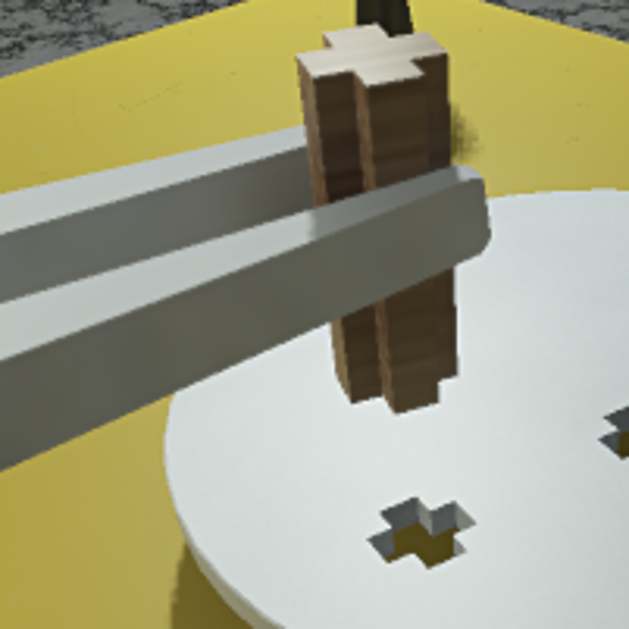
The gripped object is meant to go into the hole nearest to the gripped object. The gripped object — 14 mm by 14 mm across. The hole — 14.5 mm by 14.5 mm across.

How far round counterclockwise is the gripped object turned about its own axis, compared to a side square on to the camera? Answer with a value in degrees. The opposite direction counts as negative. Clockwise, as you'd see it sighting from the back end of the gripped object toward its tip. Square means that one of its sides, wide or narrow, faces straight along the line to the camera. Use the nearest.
17

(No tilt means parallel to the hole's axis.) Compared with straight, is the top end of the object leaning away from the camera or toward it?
Toward

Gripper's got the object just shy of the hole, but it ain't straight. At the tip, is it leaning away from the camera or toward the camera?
Away

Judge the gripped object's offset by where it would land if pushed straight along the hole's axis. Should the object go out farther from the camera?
Yes

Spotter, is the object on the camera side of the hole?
Yes

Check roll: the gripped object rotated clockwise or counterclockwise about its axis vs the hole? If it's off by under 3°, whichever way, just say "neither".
clockwise

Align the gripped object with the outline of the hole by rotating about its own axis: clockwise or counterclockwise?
counterclockwise

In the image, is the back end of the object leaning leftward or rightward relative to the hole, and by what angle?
Rightward, 2°

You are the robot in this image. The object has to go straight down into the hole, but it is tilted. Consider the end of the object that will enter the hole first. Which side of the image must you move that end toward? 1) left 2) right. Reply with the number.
2

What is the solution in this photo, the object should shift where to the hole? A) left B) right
B

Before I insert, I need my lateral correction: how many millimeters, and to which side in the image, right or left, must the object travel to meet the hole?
1 mm, right

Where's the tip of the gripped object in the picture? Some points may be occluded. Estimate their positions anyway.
[397, 376]

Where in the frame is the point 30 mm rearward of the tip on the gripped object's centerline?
[379, 147]

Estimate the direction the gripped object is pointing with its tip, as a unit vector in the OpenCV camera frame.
[0.01, 0.71, 0.71]

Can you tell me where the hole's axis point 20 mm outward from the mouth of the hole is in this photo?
[410, 416]

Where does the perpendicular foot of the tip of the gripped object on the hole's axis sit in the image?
[405, 370]

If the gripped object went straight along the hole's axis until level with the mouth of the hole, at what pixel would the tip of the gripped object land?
[415, 537]
